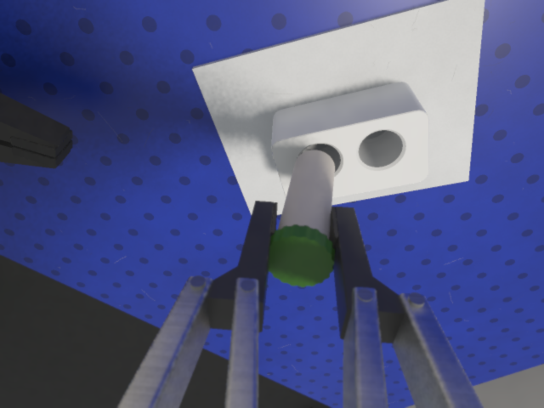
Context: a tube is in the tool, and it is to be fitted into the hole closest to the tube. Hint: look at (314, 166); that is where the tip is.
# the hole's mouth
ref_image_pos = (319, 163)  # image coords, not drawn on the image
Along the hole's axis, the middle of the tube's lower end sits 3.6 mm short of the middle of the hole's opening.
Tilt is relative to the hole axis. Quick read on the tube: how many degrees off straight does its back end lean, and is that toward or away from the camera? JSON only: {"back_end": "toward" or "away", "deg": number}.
{"back_end": "toward", "deg": 5.3}
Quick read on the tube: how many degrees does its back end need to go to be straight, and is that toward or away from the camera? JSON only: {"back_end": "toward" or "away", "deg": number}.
{"back_end": "away", "deg": 5.3}
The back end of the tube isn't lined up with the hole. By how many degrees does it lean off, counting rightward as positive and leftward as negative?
-7.7°
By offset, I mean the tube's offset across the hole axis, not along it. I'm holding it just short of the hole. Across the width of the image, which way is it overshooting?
To the left.
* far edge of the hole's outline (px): (321, 179)
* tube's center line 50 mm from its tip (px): (303, 229)
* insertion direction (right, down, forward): [0.03, -0.65, 0.76]
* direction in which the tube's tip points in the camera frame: [0.18, -0.58, 0.79]
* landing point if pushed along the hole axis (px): (314, 163)
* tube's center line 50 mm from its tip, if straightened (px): (321, 237)
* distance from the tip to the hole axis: 3 mm
